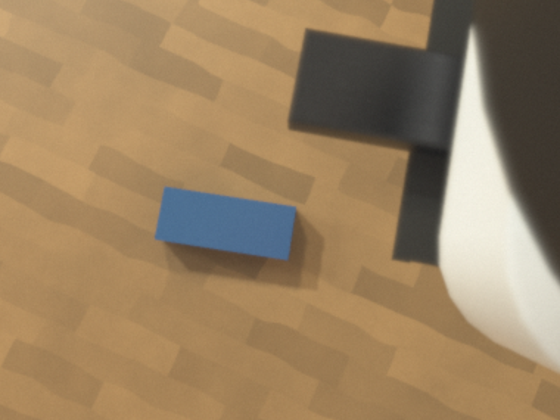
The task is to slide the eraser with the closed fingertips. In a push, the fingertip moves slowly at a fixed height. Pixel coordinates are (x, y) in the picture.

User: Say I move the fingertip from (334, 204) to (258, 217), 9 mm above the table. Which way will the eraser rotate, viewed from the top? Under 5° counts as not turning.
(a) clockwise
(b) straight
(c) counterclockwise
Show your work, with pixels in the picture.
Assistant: In the picture, it goes mostly left.
The center of mass is at (227, 223).
The push's line passes through the center of mass.
Pushing left, through the center of mass, slides it with almost no turn.
Answer: b
